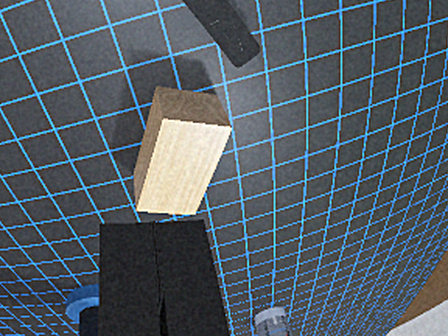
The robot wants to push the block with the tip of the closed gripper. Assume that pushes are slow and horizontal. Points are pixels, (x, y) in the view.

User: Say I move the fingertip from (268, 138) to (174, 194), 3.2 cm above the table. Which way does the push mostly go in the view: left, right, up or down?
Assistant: left

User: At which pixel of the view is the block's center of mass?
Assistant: (176, 154)

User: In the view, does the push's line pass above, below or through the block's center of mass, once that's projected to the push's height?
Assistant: Below it

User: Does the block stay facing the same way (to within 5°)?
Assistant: No
